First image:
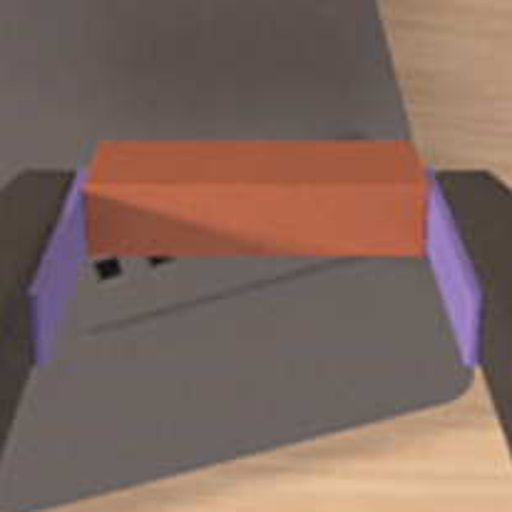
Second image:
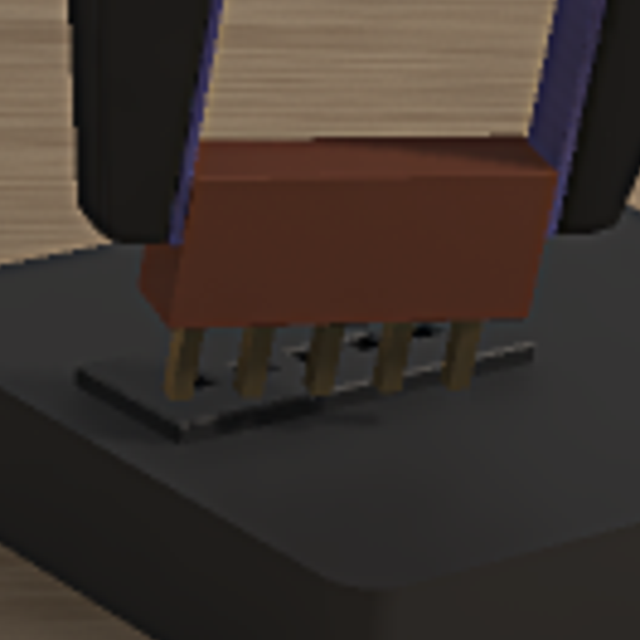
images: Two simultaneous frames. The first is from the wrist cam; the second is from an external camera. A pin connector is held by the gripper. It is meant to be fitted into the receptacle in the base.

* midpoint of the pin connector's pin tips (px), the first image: [255, 149]
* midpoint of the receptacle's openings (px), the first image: [211, 242]
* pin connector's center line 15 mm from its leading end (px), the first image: [255, 186]
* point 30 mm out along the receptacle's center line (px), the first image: [212, 359]
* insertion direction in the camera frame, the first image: [-0.04, -0.43, 0.90]
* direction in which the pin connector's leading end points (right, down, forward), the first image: [0.00, -0.33, 0.94]
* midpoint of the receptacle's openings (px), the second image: [309, 353]
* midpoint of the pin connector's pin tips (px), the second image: [317, 389]
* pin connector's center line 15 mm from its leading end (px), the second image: [342, 261]
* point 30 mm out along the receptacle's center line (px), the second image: [336, 90]
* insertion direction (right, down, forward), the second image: [-0.08, 0.92, 0.38]
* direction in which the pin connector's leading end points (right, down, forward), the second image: [-0.15, 0.88, 0.45]
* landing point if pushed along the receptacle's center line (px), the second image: [314, 416]
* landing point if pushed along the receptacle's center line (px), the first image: [255, 139]
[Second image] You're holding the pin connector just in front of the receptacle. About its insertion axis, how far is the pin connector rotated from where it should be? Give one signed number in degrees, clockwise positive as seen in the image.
+17°
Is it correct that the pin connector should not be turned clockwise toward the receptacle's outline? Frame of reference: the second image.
Yes
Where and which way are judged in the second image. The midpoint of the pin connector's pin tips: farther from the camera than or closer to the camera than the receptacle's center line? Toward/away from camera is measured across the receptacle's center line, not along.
closer
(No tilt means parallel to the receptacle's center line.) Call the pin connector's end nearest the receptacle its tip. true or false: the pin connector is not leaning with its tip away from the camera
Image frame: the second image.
false
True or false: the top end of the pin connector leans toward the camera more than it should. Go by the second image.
True
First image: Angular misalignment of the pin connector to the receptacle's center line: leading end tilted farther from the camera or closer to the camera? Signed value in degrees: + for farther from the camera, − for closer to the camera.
6
